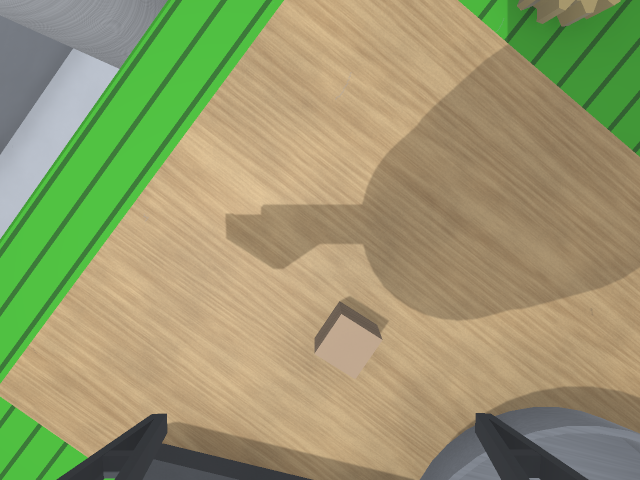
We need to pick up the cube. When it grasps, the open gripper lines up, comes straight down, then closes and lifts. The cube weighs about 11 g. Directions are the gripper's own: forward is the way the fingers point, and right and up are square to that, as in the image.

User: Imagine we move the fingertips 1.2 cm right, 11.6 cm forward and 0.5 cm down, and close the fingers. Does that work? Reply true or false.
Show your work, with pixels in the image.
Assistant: Open fingertips: [259, 314] and [430, 314]
Their height above the table: 1.2 cm
Way in: clear.
The fingers overlap it by 1.1 cm from their tips.
They meet a corner or a slope.
That's too steep for friction to hold.
Answer: false

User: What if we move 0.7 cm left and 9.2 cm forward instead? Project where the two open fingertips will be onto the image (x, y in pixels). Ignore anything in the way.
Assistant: [209, 320] and [398, 320]

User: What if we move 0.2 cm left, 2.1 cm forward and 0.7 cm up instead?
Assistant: [180, 369] and [451, 368]
